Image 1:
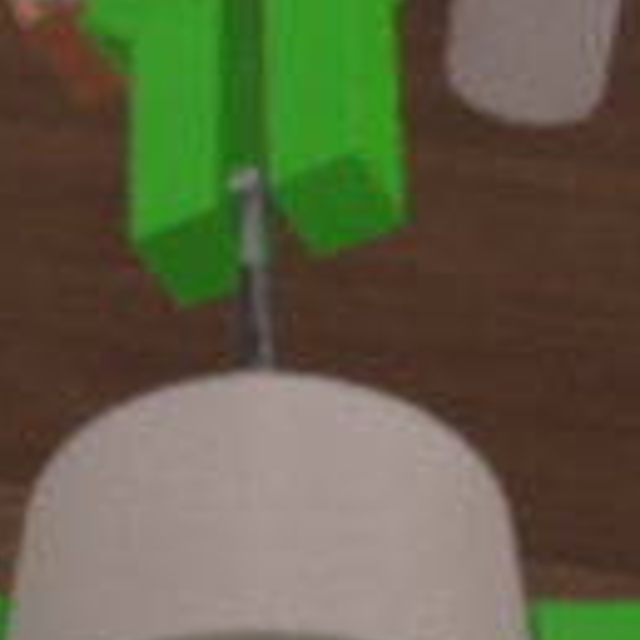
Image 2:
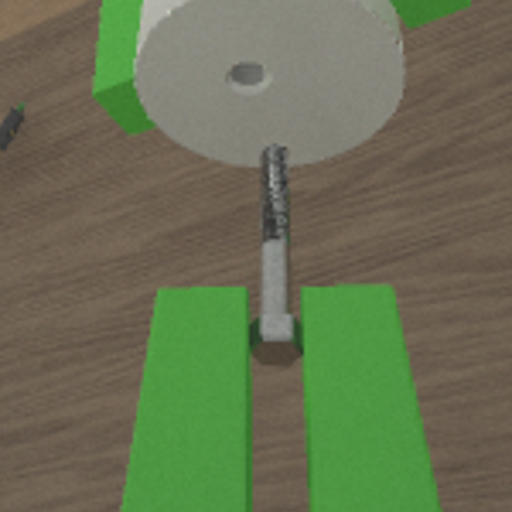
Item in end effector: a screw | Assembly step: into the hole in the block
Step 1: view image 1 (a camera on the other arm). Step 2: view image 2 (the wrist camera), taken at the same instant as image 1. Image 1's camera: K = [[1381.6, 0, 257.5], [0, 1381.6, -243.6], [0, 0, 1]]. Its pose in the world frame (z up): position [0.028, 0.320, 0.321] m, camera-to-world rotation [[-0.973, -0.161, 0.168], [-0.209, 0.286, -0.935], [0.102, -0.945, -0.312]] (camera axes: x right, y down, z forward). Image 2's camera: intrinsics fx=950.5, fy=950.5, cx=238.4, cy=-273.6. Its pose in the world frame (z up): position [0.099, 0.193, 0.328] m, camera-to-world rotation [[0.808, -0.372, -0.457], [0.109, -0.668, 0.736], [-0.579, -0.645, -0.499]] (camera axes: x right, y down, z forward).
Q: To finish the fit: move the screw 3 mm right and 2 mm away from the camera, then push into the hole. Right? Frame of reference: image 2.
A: Not yet. That move goes the wrong way. Move the screw 3 mm left and 2 mm away from the camera. Then push it straight in.
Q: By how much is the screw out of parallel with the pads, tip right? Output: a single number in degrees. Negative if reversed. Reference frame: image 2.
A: 1
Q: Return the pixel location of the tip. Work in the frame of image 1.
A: [250, 385]
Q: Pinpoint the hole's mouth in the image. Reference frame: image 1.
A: [298, 528]
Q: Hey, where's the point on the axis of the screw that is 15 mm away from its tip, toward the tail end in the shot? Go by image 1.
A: [256, 233]
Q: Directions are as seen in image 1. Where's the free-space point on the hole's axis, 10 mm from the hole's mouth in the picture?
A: [296, 401]
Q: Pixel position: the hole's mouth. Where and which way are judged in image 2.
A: [248, 78]
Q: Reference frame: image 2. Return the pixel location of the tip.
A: [275, 151]
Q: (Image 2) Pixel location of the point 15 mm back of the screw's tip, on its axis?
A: [276, 292]
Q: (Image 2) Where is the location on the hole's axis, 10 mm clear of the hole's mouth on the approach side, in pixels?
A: [248, 152]
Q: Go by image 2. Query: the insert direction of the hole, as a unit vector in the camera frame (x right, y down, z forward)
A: [0.01, -0.49, 0.87]
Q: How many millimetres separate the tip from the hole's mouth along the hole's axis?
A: 11 mm
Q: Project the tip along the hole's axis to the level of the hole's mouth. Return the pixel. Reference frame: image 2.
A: [272, 68]
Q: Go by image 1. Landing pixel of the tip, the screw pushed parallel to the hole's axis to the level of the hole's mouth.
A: [247, 526]
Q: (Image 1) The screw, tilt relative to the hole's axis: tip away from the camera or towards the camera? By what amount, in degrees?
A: 1 degree away
